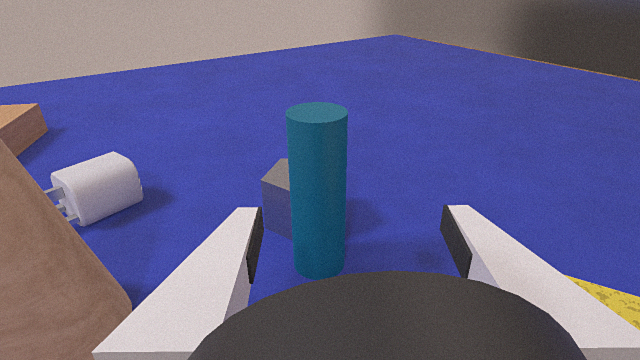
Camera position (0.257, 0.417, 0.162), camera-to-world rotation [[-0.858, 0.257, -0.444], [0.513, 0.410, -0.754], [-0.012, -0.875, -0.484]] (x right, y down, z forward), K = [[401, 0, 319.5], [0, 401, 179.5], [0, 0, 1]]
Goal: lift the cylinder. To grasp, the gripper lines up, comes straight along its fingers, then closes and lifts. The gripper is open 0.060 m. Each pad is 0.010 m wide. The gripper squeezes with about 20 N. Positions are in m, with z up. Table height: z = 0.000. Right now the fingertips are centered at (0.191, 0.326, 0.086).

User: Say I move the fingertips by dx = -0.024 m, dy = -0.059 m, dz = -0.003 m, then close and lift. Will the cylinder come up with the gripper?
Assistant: No.

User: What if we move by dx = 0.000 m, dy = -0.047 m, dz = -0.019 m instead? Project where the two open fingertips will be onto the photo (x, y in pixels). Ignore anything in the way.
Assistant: (224, 204) and (358, 202)

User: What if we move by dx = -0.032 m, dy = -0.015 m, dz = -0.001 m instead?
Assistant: (321, 179) and (471, 177)

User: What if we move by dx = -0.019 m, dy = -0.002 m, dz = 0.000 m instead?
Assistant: (308, 200) and (475, 199)

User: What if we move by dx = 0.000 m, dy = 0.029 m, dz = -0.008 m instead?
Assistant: (305, 289) and (512, 287)
